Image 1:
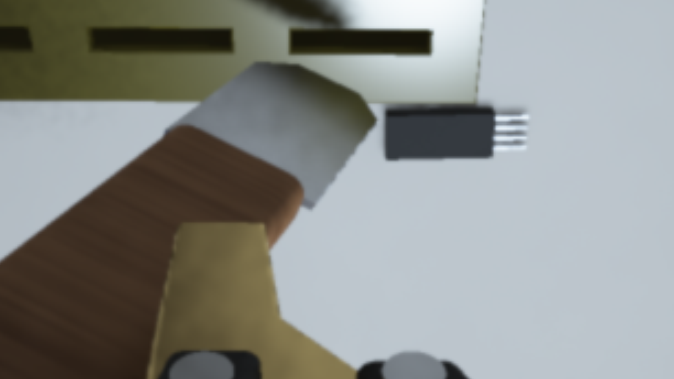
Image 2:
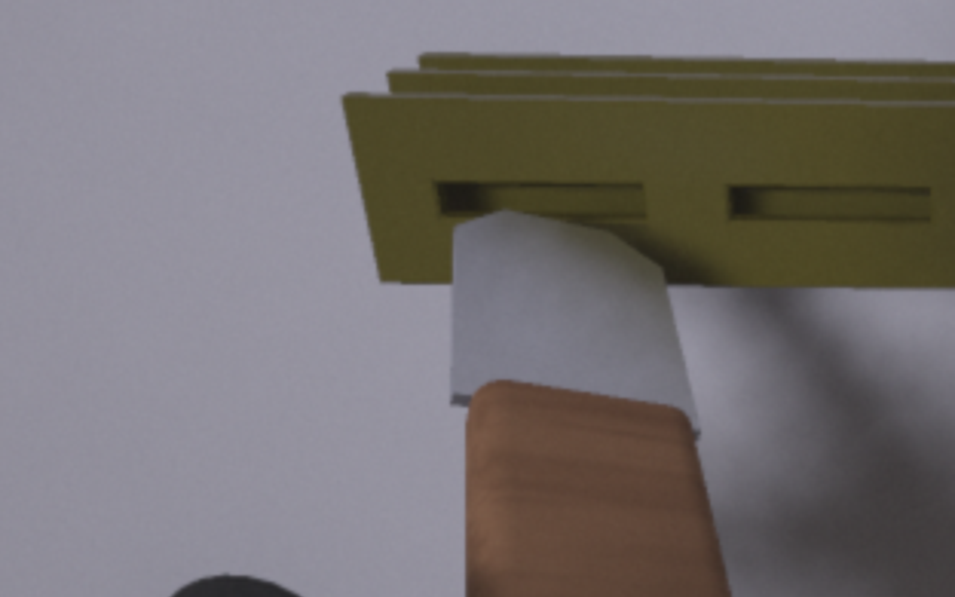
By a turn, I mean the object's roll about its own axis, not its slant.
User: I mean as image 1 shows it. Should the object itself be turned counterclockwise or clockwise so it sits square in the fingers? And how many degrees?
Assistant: Counterclockwise, 21°
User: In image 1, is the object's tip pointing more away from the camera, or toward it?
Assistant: Away
